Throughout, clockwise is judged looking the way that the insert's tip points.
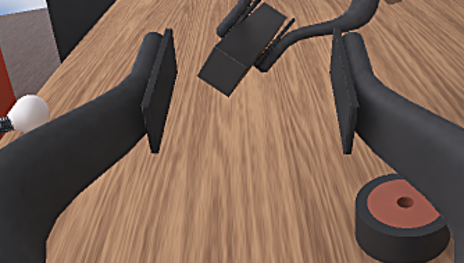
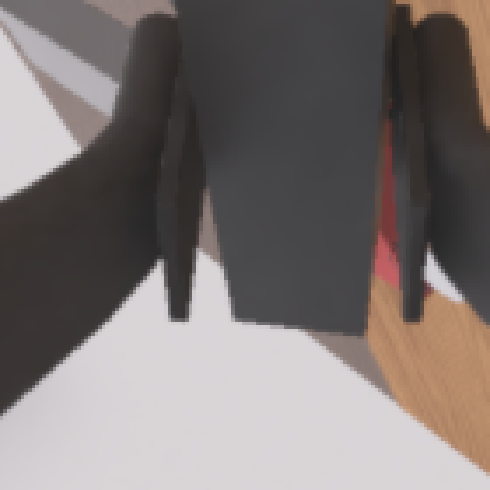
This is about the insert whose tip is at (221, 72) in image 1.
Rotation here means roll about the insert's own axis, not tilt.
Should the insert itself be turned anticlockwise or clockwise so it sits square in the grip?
Anticlockwise
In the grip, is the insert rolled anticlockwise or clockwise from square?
Clockwise
